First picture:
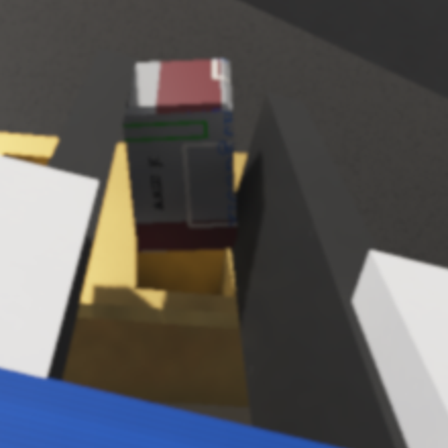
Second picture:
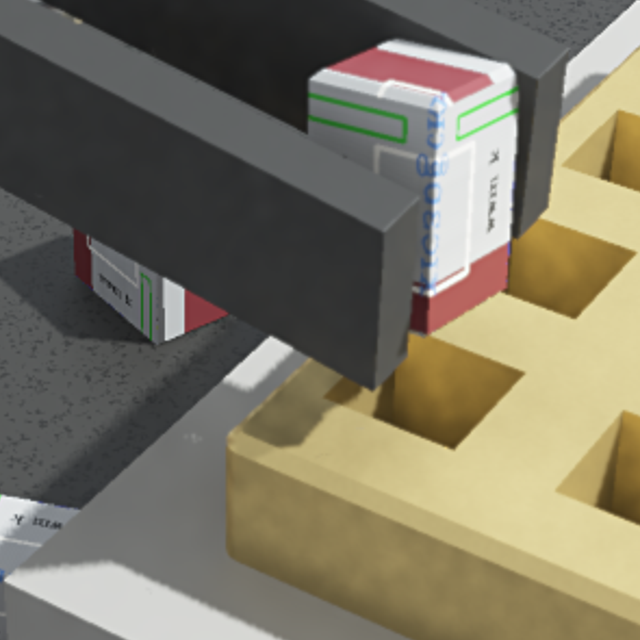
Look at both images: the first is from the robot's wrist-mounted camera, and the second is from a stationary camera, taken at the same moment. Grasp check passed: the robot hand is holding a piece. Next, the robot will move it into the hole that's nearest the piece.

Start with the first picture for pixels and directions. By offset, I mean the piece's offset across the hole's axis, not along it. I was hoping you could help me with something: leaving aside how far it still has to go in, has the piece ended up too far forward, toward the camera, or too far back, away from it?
forward
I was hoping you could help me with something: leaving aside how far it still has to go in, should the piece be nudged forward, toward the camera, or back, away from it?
back
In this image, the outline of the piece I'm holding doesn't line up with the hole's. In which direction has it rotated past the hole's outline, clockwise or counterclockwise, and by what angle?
Clockwise, 4°.
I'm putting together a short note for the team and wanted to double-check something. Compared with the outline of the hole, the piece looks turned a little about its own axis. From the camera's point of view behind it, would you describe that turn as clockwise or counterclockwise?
Clockwise
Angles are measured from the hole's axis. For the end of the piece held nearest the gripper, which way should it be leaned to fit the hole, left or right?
right
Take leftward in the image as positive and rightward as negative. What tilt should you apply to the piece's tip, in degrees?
9°
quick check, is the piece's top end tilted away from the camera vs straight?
no
